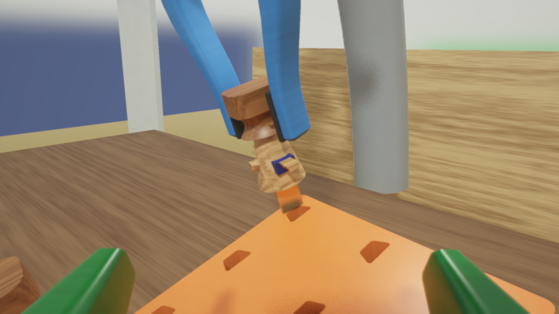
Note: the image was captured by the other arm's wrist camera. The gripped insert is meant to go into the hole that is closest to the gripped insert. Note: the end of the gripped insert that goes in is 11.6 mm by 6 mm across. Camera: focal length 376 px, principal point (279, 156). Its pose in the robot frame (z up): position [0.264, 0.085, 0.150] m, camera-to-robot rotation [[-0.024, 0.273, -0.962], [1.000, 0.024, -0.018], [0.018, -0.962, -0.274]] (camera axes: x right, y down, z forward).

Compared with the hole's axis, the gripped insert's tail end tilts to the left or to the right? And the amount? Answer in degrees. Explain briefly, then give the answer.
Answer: Tip at (290, 206)
50 mm back along its center line: (259, 108)
If it were straight, that would be at (264, 110)
The difference has a component of 4.1 px to the left
At about 2.38 px/mm, that's 4.1 / 2.38 = 1.7 mm
Its tail end leans asin(1.7 / 50) = 2° that way, so its tip points to the right
=> Left, 2°
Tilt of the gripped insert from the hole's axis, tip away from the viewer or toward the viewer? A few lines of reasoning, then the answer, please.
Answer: If it were straight, the gripped insert would be seen about 55° from end-on
It's seen about 60° from end-on
Its tail end leans 60 - 55 = 5° away from the viewer, so its tip points toward the viewer
=> Toward
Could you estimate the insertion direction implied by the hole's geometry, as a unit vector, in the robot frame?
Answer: [-0.21, 0.24, -0.95]
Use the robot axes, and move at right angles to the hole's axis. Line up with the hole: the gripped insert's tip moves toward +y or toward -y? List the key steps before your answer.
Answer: Move to the right ≈ 2.2 mm, along [-0.09, 0.96, 0.27]
Move away from the viewer ≈ -5.2 mm, along [-0.97, -0.14, 0.18]
y: 2.2 × 0.96 + -5.2 × -0.14 = 2.8 mm
=> +y
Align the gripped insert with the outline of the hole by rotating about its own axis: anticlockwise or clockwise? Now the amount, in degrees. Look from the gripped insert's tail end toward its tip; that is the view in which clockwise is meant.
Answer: Anticlockwise, 13°
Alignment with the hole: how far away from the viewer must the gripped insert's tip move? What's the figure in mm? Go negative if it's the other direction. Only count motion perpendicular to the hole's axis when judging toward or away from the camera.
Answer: -5.2
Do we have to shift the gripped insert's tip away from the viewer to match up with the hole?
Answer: No
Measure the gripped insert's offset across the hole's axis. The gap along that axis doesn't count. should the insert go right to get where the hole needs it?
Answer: yes
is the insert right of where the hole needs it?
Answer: no
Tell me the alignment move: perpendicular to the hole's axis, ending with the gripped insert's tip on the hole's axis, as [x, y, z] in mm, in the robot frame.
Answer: [4.8, 2.9, -0.3]
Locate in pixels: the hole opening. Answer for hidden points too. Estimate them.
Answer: (296, 212)
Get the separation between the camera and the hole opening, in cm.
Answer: 17.6 cm
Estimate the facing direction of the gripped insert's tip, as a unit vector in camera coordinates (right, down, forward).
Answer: [0.27, 0.88, 0.38]
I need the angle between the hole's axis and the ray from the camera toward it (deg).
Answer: 54°
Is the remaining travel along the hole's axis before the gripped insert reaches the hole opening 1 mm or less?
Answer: Yes
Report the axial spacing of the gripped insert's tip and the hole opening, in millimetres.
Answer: 0.4 mm
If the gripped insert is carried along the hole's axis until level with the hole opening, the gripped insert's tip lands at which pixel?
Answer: (290, 207)
